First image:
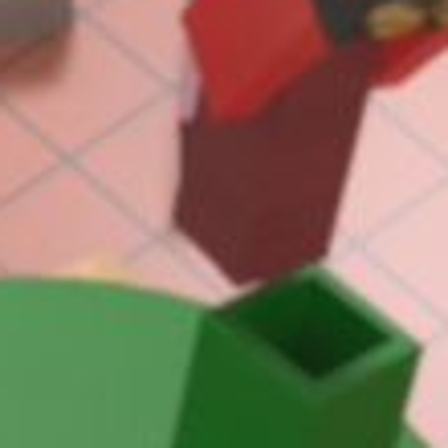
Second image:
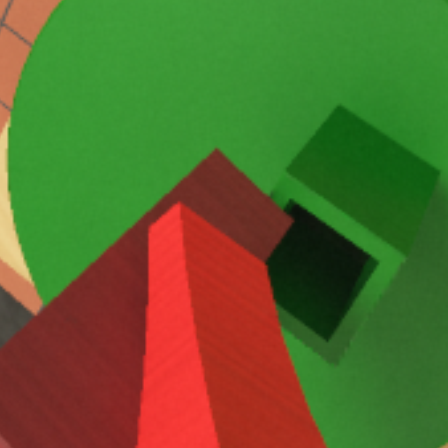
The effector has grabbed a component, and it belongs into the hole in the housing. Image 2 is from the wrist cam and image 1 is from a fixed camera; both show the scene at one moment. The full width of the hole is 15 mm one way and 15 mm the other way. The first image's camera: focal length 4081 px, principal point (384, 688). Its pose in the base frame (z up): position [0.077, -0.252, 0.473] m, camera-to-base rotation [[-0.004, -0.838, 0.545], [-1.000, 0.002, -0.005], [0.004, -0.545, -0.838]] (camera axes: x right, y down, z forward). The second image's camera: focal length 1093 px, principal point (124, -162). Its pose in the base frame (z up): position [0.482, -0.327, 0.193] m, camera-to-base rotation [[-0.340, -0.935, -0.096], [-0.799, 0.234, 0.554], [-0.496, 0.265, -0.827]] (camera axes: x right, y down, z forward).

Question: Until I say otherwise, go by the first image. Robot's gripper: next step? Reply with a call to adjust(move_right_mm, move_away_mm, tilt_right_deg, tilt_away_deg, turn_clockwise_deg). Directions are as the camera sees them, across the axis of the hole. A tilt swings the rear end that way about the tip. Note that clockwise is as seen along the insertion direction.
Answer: adjust(10.7, -8.6, 0, 0, -9)
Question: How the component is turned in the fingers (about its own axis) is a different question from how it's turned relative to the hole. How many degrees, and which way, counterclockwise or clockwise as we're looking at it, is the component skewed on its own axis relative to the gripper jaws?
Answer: 7 degrees counterclockwise
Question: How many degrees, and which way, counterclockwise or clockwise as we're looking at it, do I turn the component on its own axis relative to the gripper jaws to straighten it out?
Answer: 7 degrees clockwise
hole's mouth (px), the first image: (313, 327)
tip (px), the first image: (248, 241)
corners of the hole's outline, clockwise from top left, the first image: (231, 315), (313, 273), (395, 339), (314, 382)
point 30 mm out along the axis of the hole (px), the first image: (361, 142)
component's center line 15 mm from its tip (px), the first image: (270, 149)
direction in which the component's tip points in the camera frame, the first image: [-0.20, 0.69, 0.70]
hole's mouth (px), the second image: (309, 269)
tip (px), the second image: (224, 218)
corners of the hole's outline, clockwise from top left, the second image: (290, 198), (380, 261), (328, 342), (241, 277)
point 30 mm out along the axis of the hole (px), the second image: (252, 366)
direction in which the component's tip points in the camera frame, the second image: [0.38, -0.02, 0.92]
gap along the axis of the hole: 4.0 mm
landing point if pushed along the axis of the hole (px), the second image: (232, 208)
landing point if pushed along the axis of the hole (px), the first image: (242, 265)
